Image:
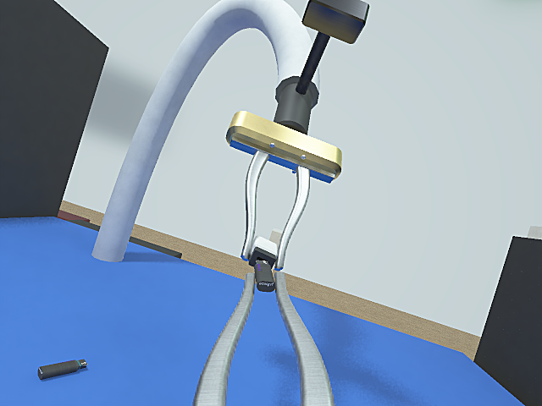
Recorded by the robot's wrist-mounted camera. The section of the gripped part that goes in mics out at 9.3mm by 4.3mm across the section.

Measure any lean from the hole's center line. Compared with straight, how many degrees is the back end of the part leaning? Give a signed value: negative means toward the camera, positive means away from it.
+4°

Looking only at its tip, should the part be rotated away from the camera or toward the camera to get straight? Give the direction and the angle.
Away from the camera, 4°

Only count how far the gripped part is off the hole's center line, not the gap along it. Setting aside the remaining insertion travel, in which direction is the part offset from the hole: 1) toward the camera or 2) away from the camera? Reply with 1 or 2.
1

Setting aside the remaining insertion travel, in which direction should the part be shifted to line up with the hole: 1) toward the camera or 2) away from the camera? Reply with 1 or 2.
2

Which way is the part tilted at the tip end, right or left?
Left

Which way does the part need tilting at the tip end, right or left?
Right

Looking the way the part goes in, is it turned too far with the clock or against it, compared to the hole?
Against it

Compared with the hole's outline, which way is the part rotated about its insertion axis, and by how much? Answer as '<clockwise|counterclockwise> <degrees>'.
counterclockwise 16
